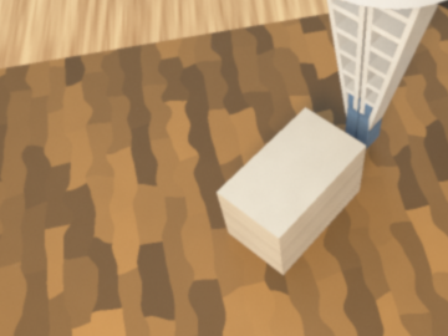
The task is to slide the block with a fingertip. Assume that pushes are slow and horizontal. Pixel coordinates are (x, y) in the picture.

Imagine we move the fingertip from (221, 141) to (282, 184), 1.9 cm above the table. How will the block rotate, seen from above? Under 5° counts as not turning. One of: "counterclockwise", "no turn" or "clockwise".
no turn

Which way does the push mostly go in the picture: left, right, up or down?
right
